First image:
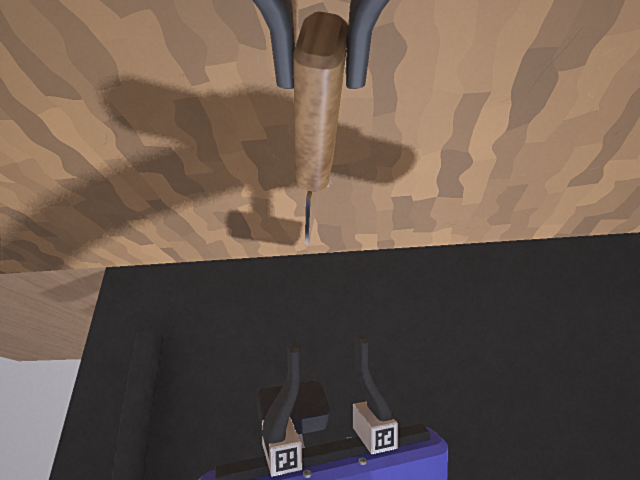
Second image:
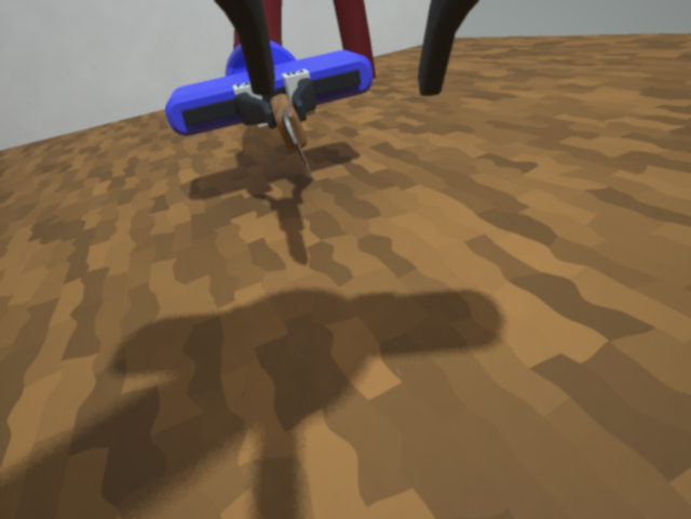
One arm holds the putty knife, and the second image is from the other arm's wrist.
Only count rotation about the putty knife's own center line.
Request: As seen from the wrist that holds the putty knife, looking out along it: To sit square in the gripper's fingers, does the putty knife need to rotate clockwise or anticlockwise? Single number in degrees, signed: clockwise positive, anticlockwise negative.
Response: -10
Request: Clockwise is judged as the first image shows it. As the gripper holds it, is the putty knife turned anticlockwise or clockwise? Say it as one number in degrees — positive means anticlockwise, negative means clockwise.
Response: -10
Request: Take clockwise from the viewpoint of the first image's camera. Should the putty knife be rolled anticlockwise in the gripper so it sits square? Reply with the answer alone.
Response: Yes
